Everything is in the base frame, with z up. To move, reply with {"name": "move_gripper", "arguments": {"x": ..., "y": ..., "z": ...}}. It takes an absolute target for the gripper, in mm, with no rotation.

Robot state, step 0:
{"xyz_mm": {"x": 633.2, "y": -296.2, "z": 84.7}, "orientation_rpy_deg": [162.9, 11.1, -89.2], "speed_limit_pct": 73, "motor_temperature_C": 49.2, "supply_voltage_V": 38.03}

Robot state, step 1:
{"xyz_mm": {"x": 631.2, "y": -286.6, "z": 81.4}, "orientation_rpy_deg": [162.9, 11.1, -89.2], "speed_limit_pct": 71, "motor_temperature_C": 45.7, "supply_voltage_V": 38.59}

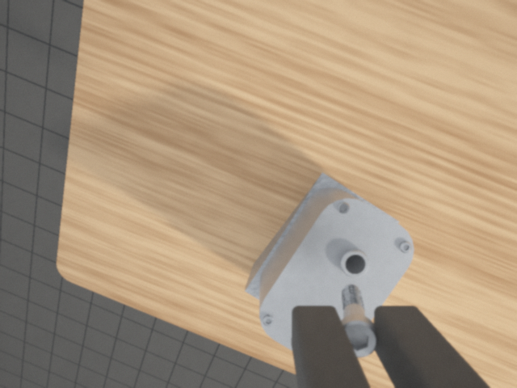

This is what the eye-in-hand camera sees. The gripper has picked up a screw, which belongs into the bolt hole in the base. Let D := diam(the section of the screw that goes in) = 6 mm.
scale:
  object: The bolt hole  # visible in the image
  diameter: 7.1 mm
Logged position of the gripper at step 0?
{"x": 633.2, "y": -296.2, "z": 84.7}
